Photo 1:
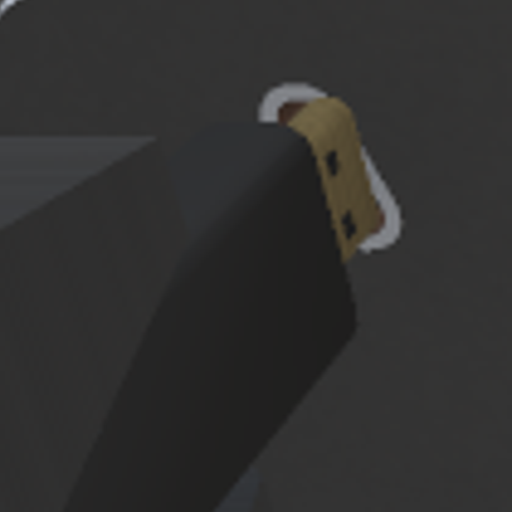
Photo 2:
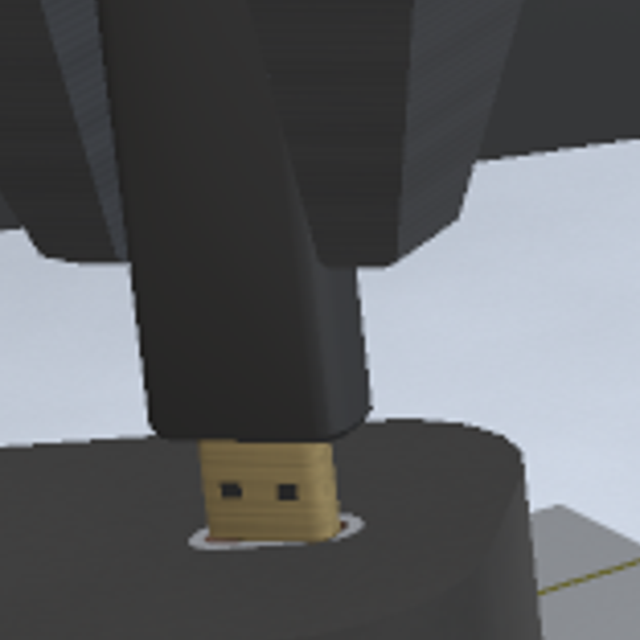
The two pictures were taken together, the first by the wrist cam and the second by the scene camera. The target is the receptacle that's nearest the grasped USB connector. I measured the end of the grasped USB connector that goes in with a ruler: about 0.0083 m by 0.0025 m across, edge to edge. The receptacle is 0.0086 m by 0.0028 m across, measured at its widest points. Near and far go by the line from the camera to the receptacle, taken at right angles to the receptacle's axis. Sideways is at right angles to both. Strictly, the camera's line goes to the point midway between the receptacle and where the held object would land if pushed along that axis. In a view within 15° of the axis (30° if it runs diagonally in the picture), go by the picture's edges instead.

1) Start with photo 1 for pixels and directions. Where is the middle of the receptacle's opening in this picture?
(332, 168)
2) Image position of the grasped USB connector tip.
(344, 164)
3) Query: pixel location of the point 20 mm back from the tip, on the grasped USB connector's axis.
(148, 377)
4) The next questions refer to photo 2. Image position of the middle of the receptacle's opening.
(276, 532)
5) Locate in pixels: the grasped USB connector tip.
(275, 535)
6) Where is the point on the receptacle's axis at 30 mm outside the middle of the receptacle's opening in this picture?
(219, 60)
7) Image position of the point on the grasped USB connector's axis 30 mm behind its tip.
(218, 61)
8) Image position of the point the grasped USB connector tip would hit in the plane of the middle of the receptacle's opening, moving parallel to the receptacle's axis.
(275, 537)
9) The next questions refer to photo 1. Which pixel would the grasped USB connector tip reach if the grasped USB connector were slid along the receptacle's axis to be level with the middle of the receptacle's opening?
(345, 162)
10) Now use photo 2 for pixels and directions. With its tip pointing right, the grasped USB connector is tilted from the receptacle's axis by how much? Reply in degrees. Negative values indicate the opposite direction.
0
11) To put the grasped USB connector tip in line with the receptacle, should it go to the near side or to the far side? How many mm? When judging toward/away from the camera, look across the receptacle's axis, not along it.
Far side, 0.9 mm
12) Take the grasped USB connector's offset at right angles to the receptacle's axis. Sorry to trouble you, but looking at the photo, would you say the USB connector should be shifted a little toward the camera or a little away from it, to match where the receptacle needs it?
away
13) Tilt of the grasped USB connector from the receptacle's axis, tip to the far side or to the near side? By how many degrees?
0°
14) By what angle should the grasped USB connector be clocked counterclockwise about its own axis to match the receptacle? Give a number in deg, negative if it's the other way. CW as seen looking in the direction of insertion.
16
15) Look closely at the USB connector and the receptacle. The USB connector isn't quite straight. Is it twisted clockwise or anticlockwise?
clockwise
